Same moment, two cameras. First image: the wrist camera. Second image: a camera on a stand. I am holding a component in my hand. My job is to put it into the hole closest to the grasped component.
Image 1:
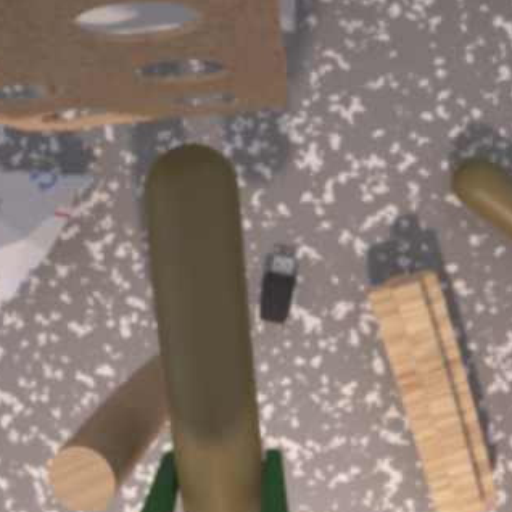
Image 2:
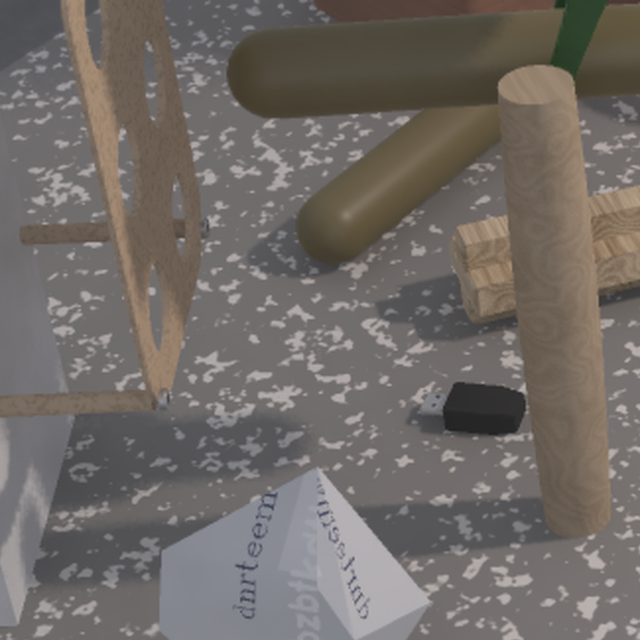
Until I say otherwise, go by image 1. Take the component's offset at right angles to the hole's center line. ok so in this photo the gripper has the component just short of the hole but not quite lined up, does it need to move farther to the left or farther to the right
farther to the left
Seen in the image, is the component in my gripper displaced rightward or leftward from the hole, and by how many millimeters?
Rightward, 1.1 mm
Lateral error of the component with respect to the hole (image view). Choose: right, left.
Right
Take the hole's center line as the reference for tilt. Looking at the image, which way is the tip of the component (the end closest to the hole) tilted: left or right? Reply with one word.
left
